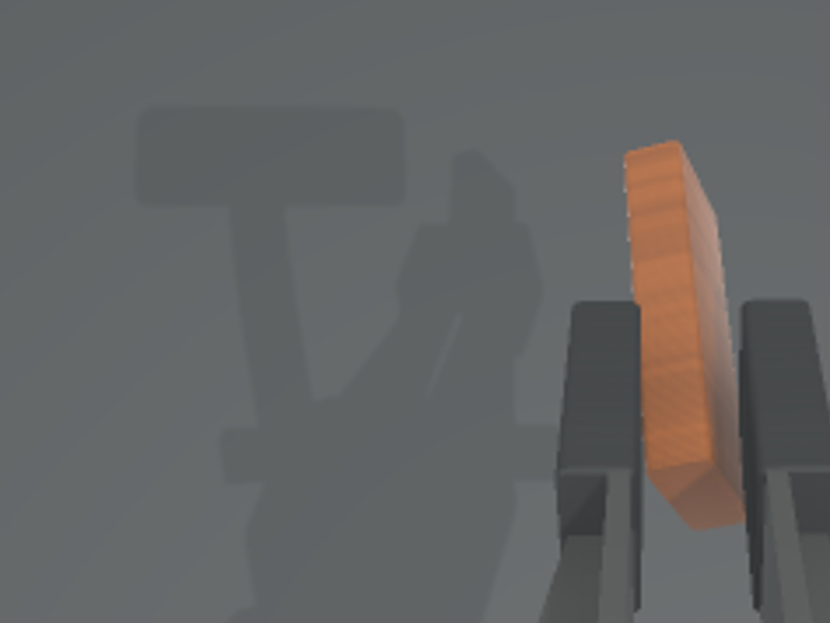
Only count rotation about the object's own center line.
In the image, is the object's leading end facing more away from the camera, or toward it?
Away

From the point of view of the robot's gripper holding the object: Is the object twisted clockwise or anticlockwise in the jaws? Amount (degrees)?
Anticlockwise, 17°

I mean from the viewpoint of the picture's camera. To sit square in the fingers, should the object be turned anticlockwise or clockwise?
Clockwise

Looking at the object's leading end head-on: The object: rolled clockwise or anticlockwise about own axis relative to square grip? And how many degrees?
Clockwise, 17°
